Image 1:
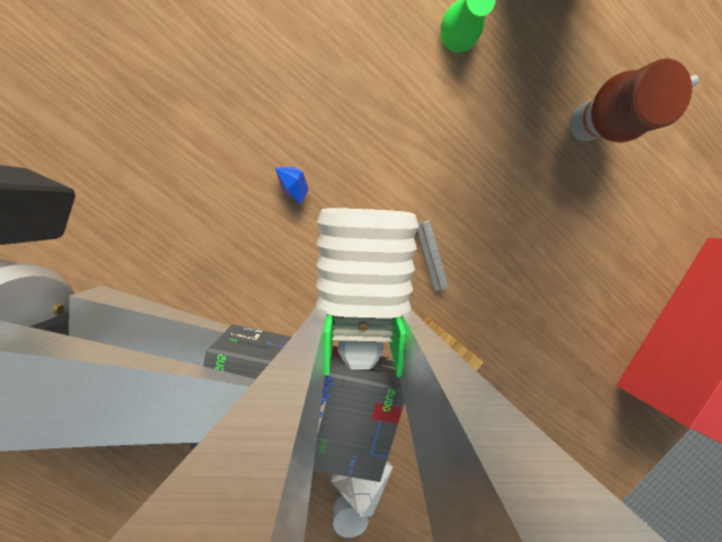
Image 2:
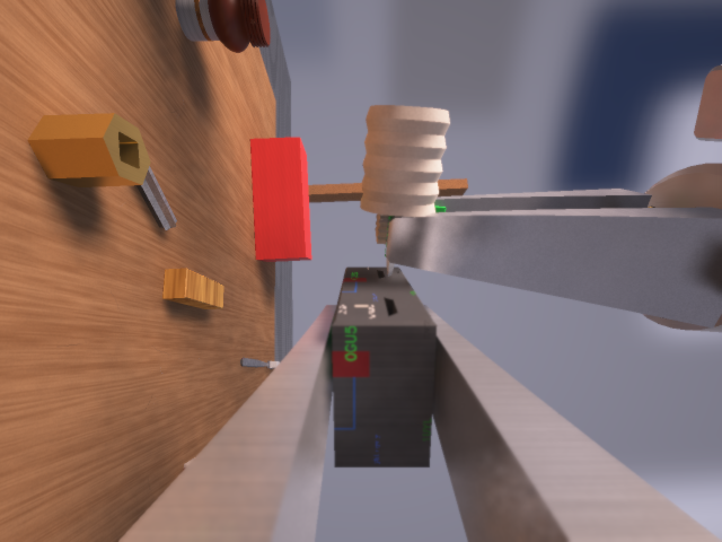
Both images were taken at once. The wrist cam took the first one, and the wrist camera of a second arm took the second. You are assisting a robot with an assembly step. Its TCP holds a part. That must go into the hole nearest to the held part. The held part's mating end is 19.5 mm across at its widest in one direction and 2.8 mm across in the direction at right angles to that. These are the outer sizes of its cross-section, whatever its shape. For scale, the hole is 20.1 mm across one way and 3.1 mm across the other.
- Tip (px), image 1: x=359, y=368
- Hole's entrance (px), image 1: x=363, y=367
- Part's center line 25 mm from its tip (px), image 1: x=362, y=314
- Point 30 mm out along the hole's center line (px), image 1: x=380, y=305
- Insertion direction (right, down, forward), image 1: [-0.24, 0.95, 0.19]
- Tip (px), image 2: x=389, y=271
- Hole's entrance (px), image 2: x=380, y=273
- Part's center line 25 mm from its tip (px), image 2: x=394, y=218
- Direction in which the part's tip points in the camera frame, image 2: [-0.07, 0.92, 0.39]
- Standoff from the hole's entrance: 1.4 mm
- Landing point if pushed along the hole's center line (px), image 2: x=389, y=274
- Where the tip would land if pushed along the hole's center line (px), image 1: x=359, y=371
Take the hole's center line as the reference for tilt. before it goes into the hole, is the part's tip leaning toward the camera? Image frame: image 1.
no
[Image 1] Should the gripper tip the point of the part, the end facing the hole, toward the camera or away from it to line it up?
Toward the camera
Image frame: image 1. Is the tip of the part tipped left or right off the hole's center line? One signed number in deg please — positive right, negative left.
11
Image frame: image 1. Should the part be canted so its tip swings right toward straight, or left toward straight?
Left
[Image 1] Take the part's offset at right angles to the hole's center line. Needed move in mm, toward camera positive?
-3.9 mm
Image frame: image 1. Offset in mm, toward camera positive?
3.9 mm
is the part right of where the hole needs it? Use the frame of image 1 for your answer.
no
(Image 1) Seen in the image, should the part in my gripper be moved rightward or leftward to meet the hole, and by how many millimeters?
Rightward, 1.3 mm
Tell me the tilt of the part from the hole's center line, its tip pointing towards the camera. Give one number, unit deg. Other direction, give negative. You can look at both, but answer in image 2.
-11
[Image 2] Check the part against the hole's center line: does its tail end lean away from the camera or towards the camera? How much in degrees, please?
11° towards
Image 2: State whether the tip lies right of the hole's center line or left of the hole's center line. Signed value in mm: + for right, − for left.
3.8
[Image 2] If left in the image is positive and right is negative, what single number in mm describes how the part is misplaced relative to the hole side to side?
-3.8 mm
